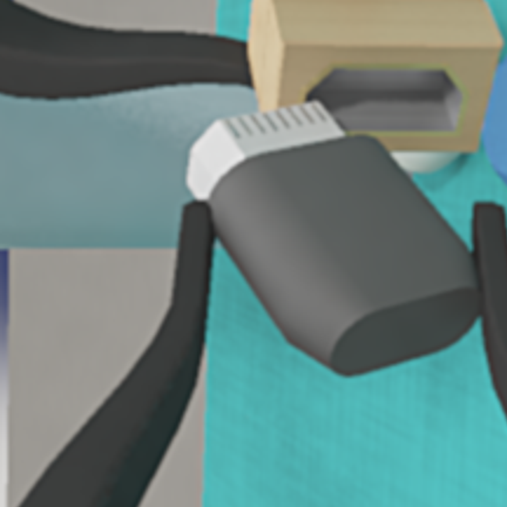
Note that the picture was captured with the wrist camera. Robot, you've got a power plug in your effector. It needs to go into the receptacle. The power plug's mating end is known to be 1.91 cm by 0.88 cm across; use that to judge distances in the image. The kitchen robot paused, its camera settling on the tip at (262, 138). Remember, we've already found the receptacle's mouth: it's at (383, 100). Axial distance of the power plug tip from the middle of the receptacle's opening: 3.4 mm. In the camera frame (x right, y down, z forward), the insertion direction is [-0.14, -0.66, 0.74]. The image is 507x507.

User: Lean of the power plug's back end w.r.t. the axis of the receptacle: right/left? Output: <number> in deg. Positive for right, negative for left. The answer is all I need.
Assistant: 19.1
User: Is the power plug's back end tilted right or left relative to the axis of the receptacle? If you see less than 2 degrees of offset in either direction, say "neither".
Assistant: Right
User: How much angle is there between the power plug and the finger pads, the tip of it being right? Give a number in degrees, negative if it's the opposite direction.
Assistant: -28.7
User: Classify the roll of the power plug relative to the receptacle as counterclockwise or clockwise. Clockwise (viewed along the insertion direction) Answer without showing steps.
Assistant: Clockwise
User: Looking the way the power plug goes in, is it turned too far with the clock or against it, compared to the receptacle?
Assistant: With it
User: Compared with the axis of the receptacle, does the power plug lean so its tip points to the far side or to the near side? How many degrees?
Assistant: Near side, 7.4 degrees
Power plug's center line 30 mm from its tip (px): (388, 305)
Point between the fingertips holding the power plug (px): (343, 214)
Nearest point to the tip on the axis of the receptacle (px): (388, 117)
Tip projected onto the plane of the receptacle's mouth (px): (259, 121)
